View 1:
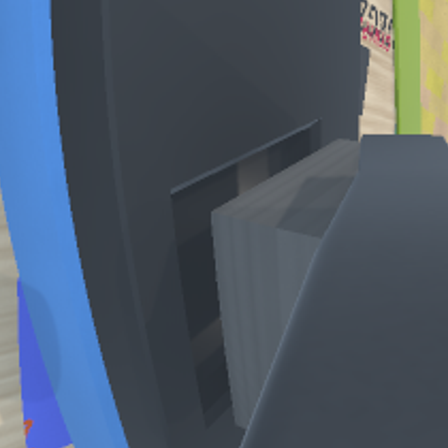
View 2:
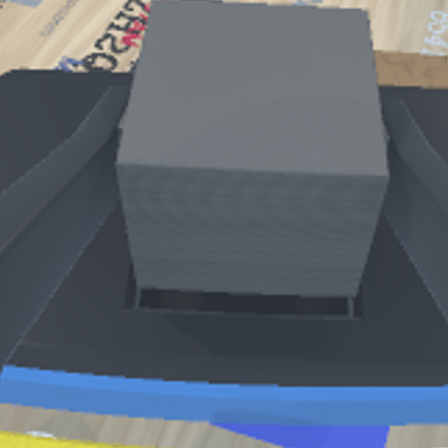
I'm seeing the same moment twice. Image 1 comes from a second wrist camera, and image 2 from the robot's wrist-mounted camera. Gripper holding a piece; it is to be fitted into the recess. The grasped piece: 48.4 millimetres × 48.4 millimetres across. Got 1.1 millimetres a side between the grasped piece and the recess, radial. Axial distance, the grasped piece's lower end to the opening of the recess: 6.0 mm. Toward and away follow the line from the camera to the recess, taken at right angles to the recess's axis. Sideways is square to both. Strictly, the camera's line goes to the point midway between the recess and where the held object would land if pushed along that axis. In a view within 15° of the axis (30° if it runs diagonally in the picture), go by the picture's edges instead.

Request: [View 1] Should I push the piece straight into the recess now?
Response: Yes. It's lined up and straight, so slide it straight in.
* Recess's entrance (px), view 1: [265, 265]
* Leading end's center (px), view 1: [288, 274]
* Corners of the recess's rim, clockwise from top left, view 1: [179, 196], [317, 127], [319, 305], [210, 418]
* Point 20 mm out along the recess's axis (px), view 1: [349, 286]
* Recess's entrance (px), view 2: [247, 219]
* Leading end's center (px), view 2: [249, 207]
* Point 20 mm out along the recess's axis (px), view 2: [249, 167]
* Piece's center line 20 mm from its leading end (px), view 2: [252, 152]
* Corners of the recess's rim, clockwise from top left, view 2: [157, 139], [344, 148], [354, 312], [133, 302]
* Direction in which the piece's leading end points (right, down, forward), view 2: [-0.07, 0.70, 0.71]
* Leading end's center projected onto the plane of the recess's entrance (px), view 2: [249, 221]
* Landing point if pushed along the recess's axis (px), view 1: [264, 268]
